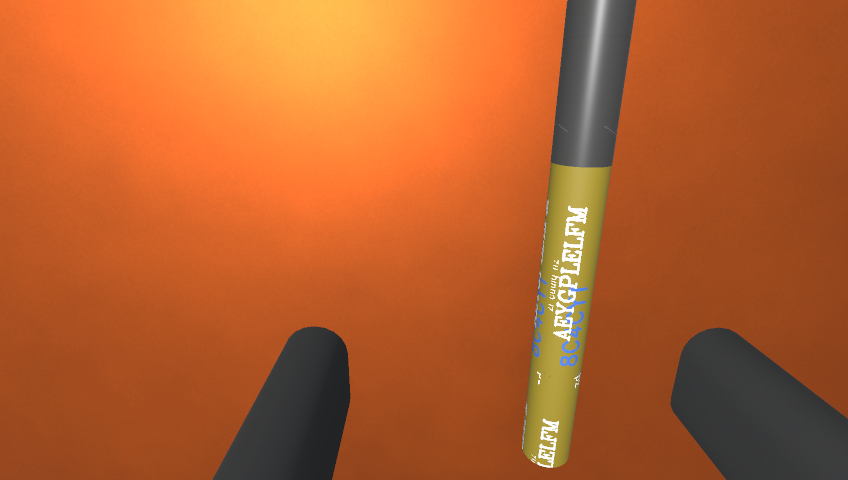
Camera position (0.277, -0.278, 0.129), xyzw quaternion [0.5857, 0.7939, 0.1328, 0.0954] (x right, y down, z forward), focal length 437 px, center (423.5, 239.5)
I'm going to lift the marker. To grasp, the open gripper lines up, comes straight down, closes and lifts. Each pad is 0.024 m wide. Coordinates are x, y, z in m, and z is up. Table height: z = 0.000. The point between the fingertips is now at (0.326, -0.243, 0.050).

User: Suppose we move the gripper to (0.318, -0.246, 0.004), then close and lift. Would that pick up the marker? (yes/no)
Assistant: no

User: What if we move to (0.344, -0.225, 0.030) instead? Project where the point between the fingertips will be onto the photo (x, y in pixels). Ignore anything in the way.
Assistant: (535, 398)

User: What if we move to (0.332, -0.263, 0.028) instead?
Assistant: (415, 320)

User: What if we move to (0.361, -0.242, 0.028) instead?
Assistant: (454, 426)

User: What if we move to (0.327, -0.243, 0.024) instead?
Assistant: (491, 319)

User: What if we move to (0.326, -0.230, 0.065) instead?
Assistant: (591, 438)

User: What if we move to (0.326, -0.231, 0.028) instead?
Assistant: (539, 333)

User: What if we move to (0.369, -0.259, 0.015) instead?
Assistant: (392, 404)
